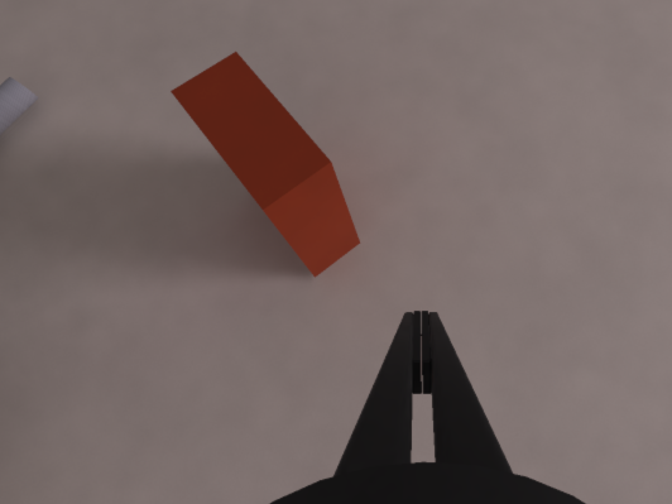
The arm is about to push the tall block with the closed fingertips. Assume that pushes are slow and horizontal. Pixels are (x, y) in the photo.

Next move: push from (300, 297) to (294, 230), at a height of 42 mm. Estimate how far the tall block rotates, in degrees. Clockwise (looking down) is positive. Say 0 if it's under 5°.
0
